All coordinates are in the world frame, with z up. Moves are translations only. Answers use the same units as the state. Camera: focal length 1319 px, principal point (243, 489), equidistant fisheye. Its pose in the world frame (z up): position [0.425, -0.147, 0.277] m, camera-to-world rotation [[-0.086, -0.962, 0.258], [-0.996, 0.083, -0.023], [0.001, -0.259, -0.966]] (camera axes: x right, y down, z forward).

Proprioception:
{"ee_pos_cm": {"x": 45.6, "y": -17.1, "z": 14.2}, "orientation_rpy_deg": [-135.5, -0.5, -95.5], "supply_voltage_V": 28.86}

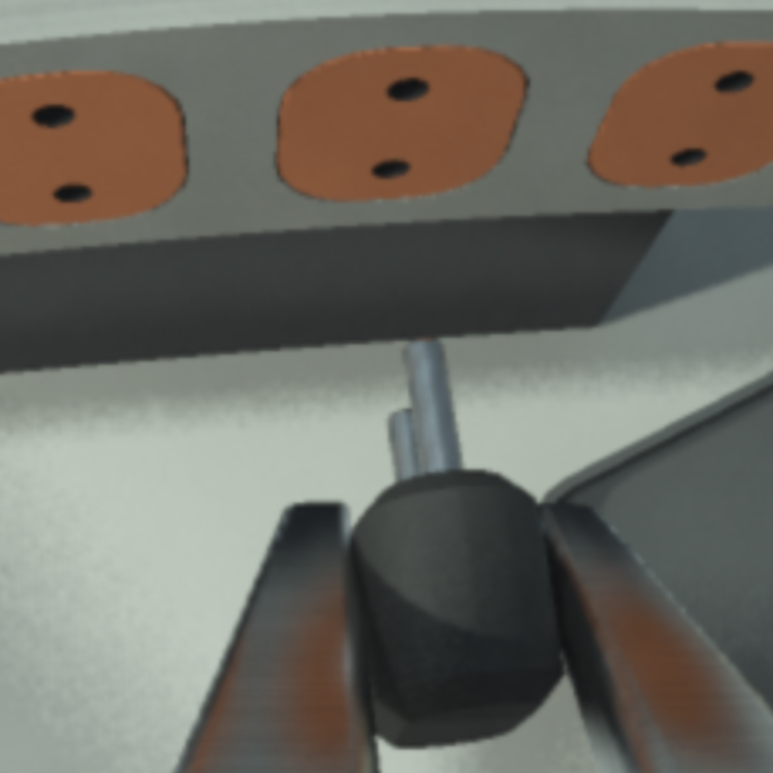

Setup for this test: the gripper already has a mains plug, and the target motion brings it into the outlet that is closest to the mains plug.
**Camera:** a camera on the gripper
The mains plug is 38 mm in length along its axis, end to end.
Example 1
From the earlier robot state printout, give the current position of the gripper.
{"x": 45.6, "y": -17.1, "z": 14.2}

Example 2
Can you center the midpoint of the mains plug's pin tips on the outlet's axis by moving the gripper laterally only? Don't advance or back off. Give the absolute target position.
{"x": 45.6, "y": -17.4, "z": 13.9}
